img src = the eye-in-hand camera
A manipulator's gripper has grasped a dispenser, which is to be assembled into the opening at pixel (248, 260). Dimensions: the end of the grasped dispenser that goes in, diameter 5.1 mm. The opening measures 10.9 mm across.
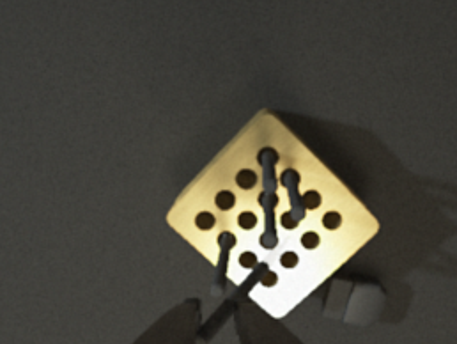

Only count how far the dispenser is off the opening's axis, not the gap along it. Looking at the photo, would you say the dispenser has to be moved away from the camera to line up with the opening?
Yes

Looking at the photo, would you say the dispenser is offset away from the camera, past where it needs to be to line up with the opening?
No

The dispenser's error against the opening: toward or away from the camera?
Toward

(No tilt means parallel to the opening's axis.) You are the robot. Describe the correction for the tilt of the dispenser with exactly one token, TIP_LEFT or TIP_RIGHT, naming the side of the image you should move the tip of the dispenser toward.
TIP_LEFT

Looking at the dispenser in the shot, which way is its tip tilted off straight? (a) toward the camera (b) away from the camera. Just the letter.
a

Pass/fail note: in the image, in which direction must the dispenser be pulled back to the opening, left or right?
Left

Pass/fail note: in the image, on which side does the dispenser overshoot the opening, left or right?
Right
